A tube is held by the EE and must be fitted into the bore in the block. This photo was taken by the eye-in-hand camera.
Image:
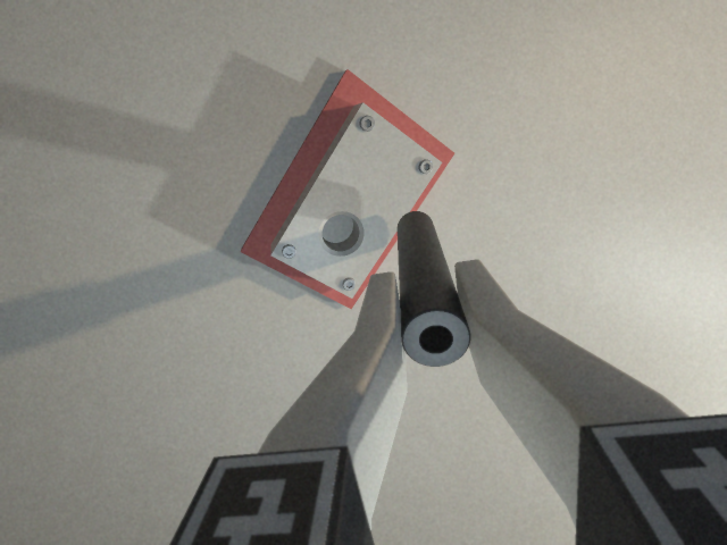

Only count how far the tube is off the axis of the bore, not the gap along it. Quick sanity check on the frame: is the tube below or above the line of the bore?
Above

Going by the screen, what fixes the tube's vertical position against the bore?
Bring it lower

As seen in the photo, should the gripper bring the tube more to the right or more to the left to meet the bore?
It should bring it more to the left.

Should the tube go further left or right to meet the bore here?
left

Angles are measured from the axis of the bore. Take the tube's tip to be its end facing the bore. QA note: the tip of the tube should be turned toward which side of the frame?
Left

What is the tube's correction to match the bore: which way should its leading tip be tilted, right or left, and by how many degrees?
Left, 16 degrees

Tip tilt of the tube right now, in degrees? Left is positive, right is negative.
-16°

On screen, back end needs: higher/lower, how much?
Higher, 3°

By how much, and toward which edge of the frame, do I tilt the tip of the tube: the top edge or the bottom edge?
3° toward the bottom edge

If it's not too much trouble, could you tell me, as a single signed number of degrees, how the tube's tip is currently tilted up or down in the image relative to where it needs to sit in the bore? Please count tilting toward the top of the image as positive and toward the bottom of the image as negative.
+3°
